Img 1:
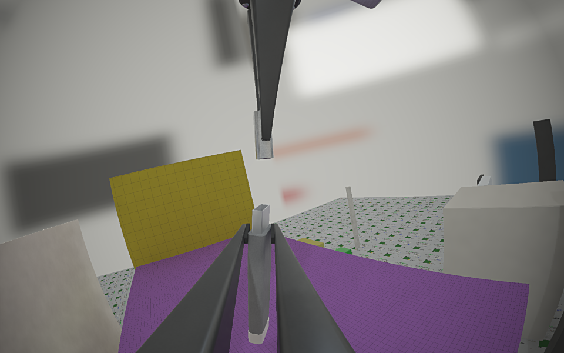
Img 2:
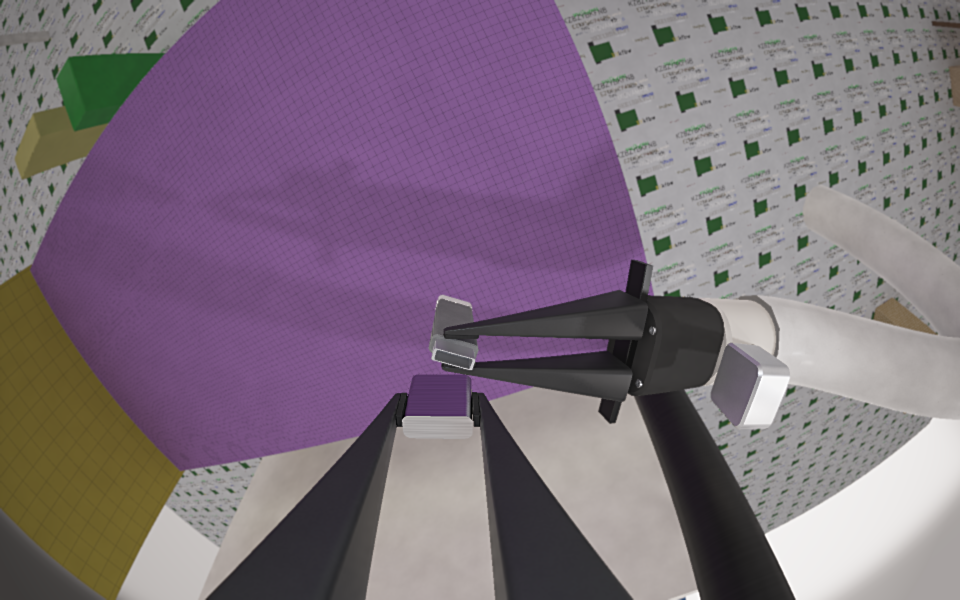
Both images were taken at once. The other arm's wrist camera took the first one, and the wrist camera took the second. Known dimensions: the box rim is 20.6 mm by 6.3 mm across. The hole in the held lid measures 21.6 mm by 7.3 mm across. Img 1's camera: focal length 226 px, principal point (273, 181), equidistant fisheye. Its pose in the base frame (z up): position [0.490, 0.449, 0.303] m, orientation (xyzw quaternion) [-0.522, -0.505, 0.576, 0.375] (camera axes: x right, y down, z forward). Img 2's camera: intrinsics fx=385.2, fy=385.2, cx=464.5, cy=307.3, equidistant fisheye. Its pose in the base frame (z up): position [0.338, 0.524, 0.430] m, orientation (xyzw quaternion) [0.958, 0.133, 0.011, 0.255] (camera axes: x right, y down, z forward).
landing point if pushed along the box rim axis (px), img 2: (443, 357)
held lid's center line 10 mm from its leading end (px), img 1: (263, 143)
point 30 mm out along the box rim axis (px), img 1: (263, 158)
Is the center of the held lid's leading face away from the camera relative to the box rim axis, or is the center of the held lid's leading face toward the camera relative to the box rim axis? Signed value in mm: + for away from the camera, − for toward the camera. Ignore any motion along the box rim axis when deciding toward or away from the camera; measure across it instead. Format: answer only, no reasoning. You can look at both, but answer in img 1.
5
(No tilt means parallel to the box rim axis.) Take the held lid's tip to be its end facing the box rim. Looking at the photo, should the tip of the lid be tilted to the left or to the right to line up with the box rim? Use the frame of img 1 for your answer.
To the left.
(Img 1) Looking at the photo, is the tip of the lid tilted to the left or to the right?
To the right.
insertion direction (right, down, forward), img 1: [-0.04, 0.99, 0.10]
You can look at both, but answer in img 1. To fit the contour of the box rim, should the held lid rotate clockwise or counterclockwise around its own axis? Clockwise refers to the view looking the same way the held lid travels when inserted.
clockwise
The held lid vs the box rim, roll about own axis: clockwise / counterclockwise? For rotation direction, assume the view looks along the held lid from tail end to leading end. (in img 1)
counterclockwise
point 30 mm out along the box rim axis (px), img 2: (453, 387)
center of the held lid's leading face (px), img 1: (264, 159)
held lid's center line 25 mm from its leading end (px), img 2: (437, 421)
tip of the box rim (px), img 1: (261, 207)
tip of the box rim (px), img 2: (453, 359)
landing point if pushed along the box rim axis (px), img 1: (262, 205)
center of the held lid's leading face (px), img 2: (441, 384)
